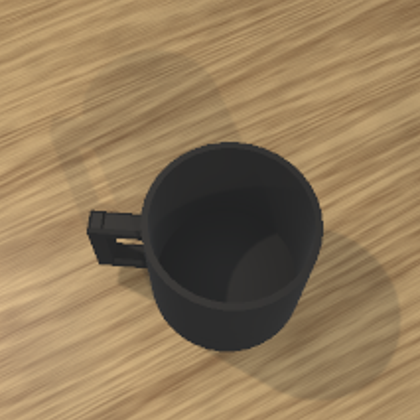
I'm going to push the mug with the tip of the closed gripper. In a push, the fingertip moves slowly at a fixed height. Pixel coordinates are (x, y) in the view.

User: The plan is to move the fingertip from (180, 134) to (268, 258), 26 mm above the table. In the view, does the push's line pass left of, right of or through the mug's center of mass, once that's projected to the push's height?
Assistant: Right of it

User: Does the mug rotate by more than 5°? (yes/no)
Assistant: yes
